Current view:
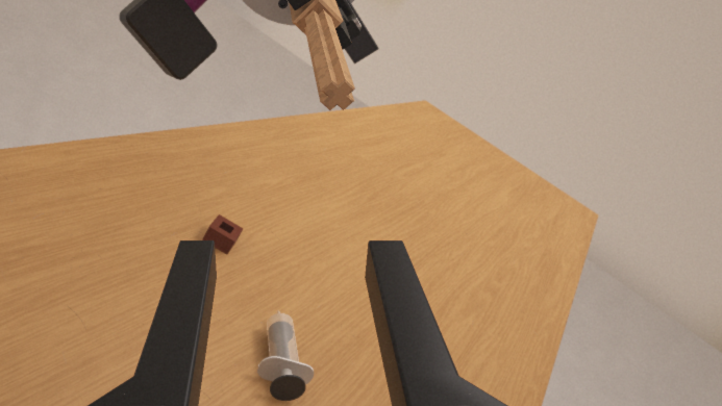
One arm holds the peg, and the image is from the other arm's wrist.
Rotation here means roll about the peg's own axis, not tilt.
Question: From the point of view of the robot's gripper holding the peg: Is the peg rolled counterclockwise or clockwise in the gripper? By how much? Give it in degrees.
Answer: 12° clockwise

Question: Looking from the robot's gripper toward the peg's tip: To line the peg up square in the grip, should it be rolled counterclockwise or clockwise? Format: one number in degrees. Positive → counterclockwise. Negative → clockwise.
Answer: 12
